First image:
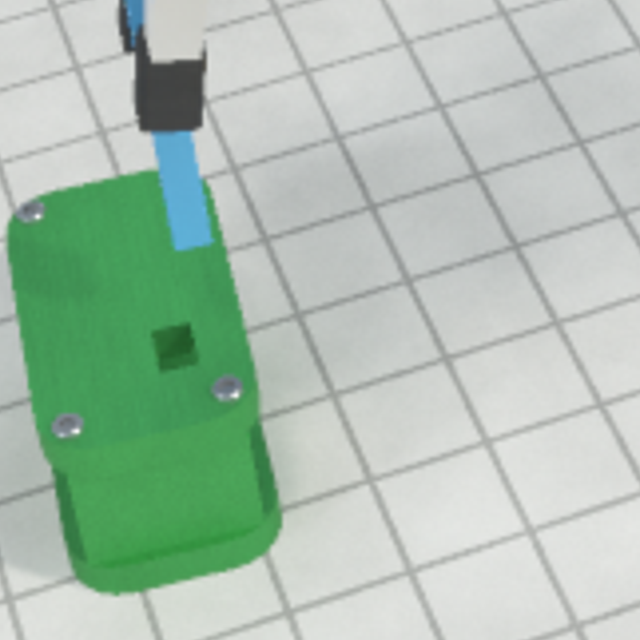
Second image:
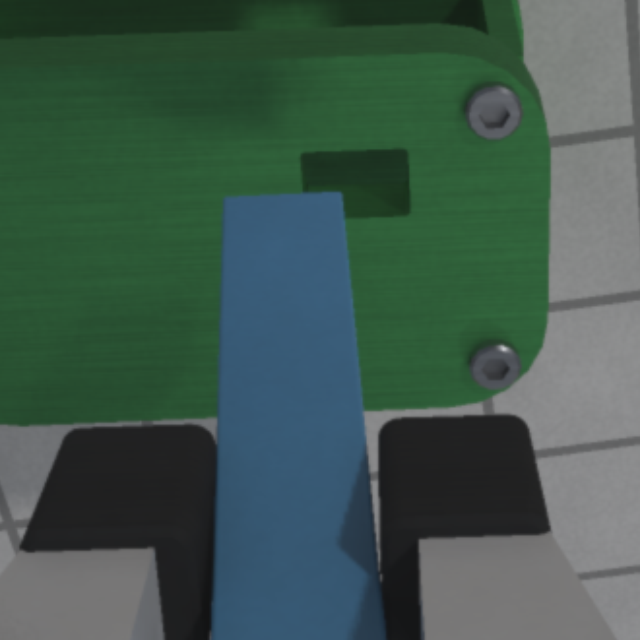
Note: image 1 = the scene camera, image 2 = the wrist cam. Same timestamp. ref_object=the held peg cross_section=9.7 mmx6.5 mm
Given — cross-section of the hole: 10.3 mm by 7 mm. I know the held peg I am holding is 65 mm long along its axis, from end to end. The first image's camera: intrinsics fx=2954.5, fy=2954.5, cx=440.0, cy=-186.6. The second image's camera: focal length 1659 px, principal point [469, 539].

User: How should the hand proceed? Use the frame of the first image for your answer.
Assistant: Swing the held peg's back end 3° further from the camera, pivoting on its tip. Move the held peg 6.4 mm to the left and 5.8 mm nearer to the camera. Then slide it straight in.
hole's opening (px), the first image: [174, 347]
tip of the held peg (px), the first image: [190, 229]
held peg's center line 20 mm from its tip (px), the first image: [174, 147]
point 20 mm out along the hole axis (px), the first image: [158, 265]
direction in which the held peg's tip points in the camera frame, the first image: [0.08, 0.78, 0.63]
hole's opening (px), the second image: [355, 184]
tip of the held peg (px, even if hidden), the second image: [284, 226]
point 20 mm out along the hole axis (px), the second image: [356, 286]
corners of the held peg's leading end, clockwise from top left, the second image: [228, 197], [336, 192], [340, 254], [234, 259]
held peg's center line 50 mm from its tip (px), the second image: [299, 612]
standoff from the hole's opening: 21.1 mm
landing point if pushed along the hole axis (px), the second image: [291, 122]
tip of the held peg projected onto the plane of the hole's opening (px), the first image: [206, 316]
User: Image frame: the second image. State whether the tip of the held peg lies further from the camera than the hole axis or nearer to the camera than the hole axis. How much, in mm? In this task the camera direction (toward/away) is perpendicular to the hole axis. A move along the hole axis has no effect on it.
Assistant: nearer, 6.0 mm
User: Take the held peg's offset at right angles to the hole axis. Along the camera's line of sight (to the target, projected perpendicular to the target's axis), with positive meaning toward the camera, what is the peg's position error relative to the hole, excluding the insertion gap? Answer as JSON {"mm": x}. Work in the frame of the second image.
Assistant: {"mm": 6.0}
